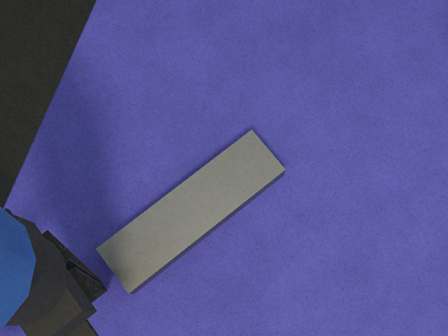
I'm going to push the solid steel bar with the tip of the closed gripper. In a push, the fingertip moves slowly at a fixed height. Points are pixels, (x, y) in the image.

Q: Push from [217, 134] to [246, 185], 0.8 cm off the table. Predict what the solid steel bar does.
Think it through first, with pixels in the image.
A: In the image, it goes mostly down.
The center of mass is at [193, 210].
The push's line passes right of the center of mass.
Pushing down, right of the center of mass, turns it clockwise.
Answer: It slides, and turns clockwise by about 25° (seen from above).
